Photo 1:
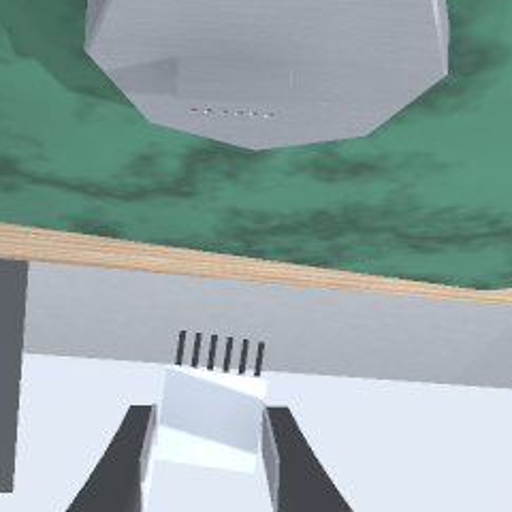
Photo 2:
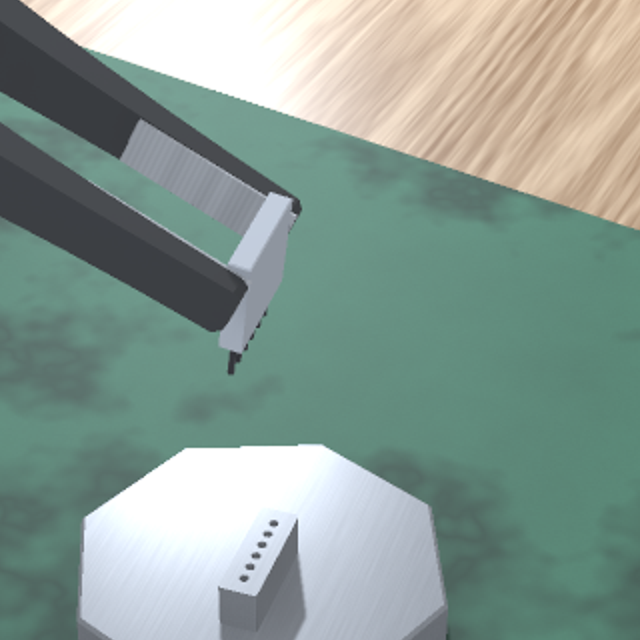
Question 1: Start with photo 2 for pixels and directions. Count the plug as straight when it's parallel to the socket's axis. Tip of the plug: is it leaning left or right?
Left.

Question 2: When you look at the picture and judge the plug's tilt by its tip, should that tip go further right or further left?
The tip should go further right.

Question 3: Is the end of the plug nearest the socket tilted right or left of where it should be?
left

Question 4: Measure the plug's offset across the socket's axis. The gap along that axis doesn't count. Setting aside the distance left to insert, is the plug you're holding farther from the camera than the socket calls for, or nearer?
Farther

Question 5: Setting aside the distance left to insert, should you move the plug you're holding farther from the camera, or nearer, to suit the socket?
Nearer

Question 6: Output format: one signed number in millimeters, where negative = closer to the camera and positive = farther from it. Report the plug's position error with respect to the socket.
1

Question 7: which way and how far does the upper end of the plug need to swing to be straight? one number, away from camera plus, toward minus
+8°

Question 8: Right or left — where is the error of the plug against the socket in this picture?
Left

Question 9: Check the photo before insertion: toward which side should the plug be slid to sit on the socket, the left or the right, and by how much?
The right, 2 mm
